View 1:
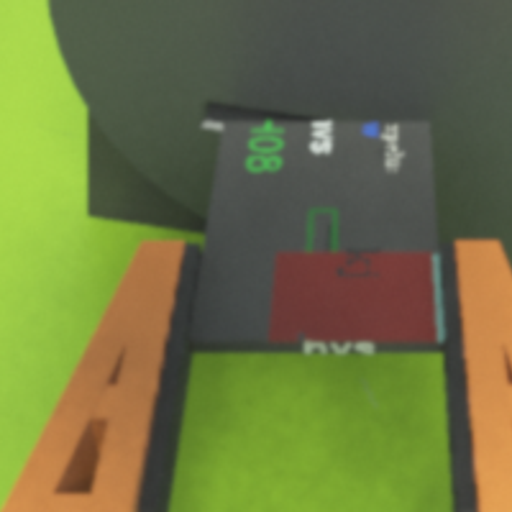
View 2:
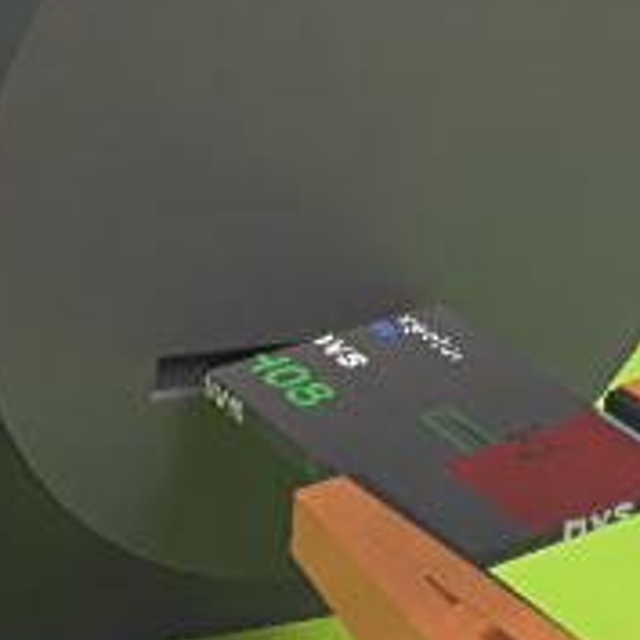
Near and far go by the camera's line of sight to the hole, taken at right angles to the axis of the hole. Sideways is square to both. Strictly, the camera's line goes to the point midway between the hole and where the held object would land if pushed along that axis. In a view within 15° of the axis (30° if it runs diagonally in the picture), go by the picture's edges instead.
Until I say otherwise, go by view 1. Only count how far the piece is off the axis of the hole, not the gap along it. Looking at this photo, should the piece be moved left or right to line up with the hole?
It should be moved left.
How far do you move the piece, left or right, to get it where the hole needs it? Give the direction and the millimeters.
2 mm left
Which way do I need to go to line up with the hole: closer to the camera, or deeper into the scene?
Deeper into the scene.
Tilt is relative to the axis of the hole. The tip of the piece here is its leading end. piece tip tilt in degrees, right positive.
-4
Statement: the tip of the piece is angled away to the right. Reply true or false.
false
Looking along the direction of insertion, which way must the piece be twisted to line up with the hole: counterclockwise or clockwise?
clockwise
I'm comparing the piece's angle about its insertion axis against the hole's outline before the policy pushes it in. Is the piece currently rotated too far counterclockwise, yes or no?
Yes.
